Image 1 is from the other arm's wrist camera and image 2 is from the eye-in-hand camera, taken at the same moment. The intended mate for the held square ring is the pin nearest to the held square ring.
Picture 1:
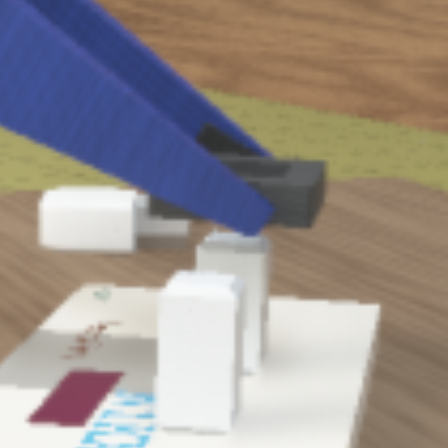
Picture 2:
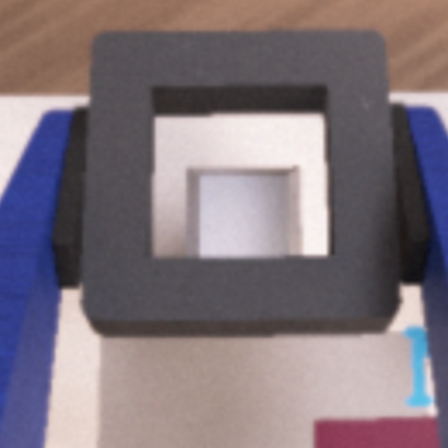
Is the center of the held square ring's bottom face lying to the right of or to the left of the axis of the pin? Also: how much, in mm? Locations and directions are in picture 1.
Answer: Right, 0.6 mm

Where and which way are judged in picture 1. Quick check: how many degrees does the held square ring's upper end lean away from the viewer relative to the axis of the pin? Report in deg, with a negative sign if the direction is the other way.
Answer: 0

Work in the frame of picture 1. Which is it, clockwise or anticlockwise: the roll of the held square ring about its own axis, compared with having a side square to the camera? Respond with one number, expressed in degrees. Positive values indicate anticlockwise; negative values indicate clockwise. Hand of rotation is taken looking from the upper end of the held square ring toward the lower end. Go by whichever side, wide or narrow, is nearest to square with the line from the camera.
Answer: -7

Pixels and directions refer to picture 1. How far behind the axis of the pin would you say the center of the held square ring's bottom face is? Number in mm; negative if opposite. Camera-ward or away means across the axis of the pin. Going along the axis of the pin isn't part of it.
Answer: +0.4

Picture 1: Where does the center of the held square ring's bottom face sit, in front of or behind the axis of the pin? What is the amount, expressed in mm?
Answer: Behind, 0.4 mm
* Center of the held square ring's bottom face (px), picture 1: (239, 208)
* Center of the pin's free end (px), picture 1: (234, 237)
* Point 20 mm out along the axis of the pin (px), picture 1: (238, 139)
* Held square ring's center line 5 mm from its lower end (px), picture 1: (240, 184)
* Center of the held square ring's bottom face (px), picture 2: (239, 195)
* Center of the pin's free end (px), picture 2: (244, 216)
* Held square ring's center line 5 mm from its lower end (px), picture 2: (240, 179)
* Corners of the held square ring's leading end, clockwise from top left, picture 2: (100, 64), (376, 62), (392, 334), (89, 337)
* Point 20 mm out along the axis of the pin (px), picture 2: (244, 153)
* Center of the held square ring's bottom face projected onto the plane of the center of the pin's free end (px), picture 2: (240, 211)
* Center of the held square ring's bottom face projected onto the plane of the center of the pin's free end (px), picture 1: (237, 237)
